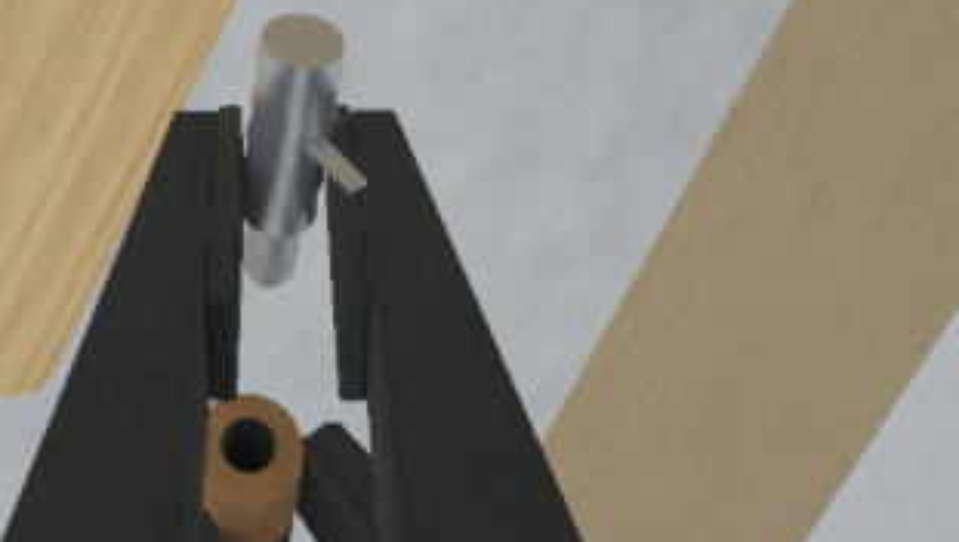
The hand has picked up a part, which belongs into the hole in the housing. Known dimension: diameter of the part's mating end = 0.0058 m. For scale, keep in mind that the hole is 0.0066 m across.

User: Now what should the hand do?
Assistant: Tilt the part's rear end 2° to the left, pivoting on its leading end. Move the part 3.5 mm nearer to the camera. Then guide it straight in.
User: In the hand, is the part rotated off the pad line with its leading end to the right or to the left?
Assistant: Left
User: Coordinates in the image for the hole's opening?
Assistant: [248, 444]
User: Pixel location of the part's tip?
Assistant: [267, 272]
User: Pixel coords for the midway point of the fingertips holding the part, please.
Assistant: [284, 152]
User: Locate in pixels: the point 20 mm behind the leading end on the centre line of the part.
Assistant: [287, 141]
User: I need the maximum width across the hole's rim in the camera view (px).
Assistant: 56
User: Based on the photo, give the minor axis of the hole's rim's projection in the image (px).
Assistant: 53
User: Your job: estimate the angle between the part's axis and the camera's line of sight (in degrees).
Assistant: 37
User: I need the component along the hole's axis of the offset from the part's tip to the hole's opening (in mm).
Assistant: 27.6
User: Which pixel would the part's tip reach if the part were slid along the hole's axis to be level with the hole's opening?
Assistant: [253, 416]
